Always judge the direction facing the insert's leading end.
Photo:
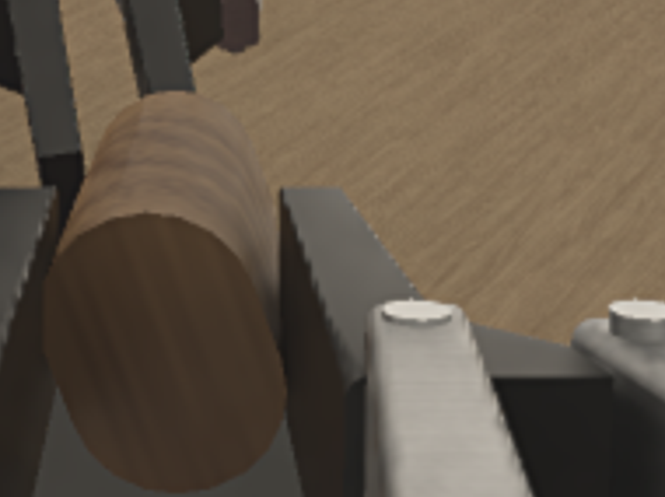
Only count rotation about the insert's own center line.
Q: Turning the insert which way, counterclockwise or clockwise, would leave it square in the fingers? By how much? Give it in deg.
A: Counterclockwise, 20°
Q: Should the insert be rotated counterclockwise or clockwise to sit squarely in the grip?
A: Counterclockwise
